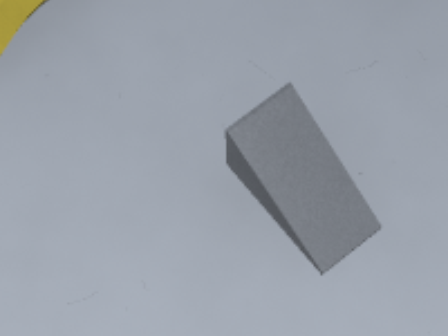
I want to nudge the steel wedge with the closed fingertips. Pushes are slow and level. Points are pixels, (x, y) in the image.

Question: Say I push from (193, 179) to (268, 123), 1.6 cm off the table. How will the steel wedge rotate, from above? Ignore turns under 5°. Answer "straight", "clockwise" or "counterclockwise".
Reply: clockwise

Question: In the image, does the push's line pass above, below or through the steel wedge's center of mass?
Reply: Above it

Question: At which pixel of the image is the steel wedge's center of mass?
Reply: (291, 170)
